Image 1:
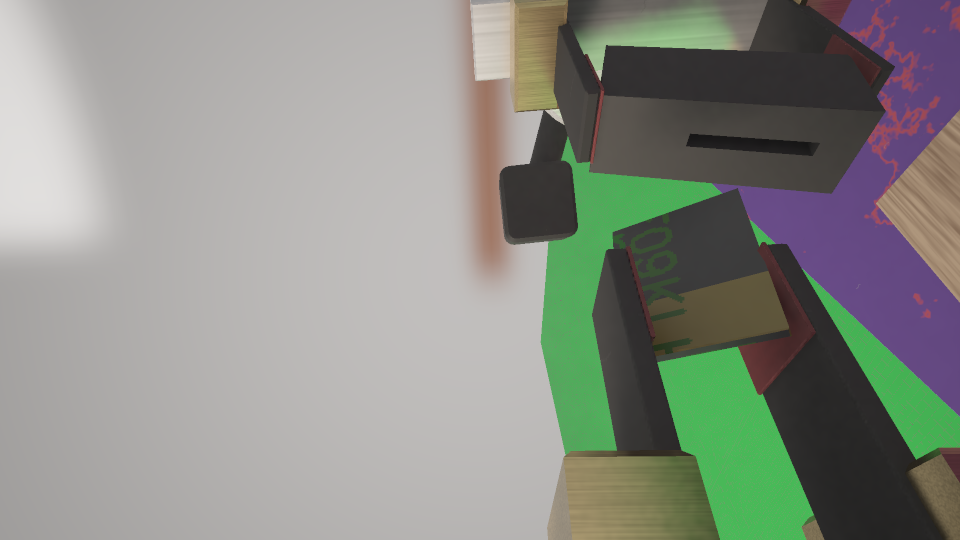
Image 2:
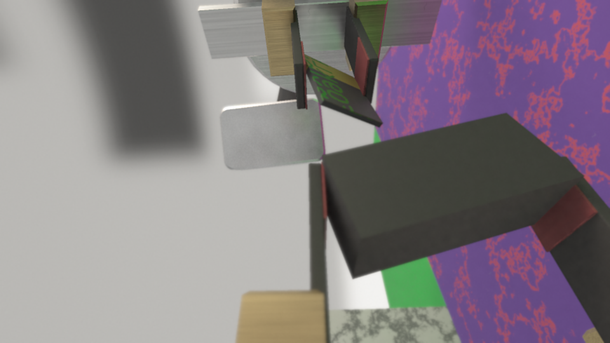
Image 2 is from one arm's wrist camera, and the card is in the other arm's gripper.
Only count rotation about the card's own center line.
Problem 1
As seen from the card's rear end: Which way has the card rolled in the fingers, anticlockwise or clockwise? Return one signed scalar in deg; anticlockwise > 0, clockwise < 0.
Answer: 32

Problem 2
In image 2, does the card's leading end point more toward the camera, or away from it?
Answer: Toward

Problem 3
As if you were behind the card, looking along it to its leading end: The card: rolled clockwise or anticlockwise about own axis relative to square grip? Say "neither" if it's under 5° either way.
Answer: Anticlockwise
